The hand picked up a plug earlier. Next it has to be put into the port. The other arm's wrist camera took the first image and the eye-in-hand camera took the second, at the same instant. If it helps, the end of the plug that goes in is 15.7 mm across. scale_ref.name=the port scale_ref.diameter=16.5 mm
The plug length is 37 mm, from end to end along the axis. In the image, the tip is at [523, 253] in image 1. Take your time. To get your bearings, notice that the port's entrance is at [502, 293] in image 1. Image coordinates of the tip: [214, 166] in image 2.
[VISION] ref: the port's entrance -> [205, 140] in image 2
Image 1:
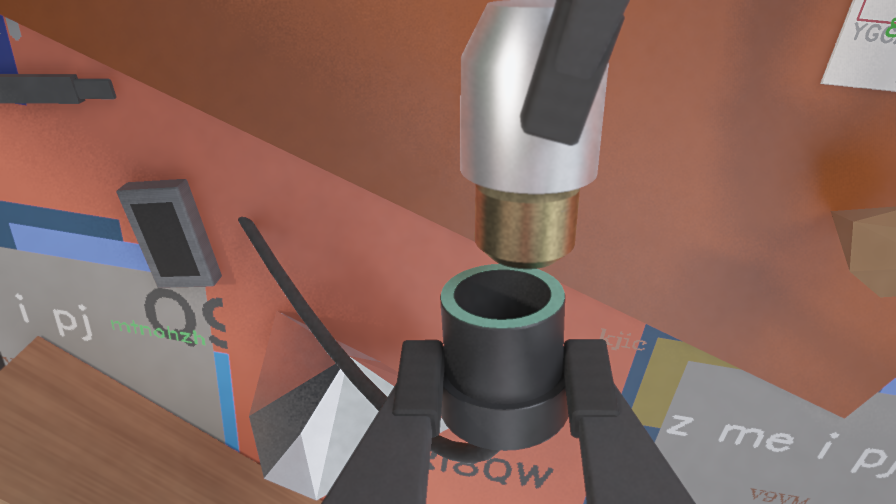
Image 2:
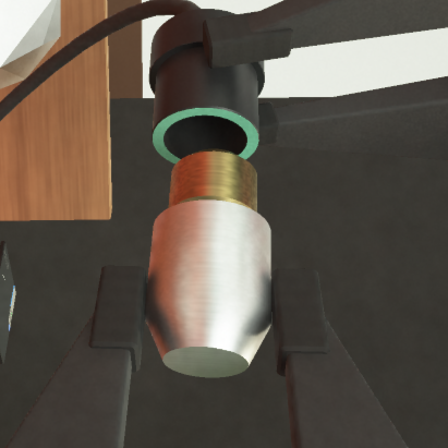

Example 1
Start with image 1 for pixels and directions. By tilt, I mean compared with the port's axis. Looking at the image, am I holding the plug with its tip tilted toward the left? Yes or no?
Yes
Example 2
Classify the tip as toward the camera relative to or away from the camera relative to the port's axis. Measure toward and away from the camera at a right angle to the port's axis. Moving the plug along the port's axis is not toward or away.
Toward
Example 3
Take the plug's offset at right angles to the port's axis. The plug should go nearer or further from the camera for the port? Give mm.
Further, 1.8 mm.
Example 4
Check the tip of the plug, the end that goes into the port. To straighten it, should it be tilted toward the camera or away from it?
Away from it
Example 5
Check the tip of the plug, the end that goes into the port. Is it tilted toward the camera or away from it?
Toward the camera
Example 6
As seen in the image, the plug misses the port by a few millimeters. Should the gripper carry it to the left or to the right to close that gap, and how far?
To the left, 3.6 mm
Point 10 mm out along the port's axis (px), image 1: [501, 240]
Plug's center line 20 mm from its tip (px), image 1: [530, 130]
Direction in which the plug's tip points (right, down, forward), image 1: [0.01, 0.90, 0.43]
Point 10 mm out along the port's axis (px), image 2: [204, 183]
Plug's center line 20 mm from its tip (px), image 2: [210, 262]
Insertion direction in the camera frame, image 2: [0.05, -0.84, 0.54]
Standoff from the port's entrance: 8.5 mm
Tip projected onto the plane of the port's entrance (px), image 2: [215, 130]
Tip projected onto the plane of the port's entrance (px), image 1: [523, 298]
